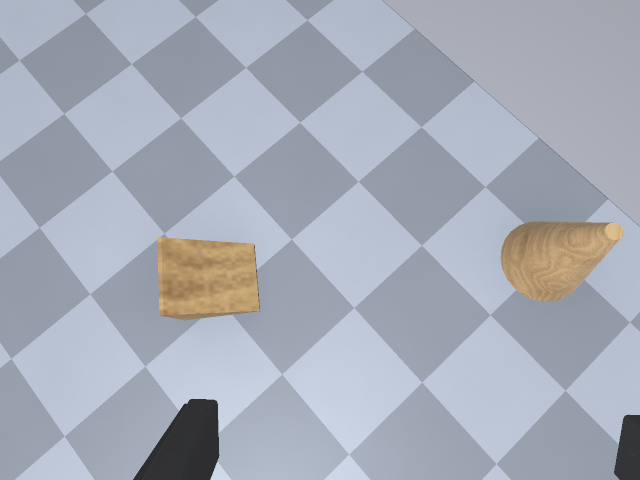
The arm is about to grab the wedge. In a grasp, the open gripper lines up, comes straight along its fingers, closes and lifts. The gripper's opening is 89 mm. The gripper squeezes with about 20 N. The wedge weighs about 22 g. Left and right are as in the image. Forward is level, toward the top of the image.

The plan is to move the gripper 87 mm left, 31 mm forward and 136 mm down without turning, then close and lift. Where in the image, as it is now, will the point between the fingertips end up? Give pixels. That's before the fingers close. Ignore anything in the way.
[206, 326]

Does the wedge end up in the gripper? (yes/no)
no

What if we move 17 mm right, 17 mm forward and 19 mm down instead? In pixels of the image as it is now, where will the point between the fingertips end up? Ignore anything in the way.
[460, 357]

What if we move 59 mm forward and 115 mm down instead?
[366, 268]
